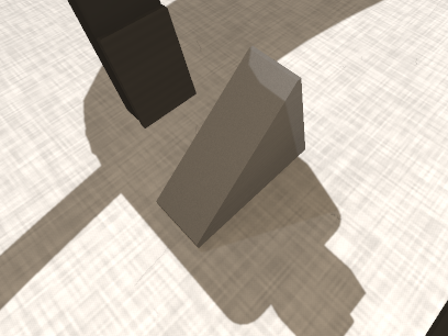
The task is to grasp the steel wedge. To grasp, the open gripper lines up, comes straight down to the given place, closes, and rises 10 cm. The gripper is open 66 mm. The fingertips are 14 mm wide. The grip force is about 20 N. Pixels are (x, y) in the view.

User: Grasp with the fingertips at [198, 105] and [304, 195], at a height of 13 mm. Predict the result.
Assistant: It's held firmly, and lifts cleanly.
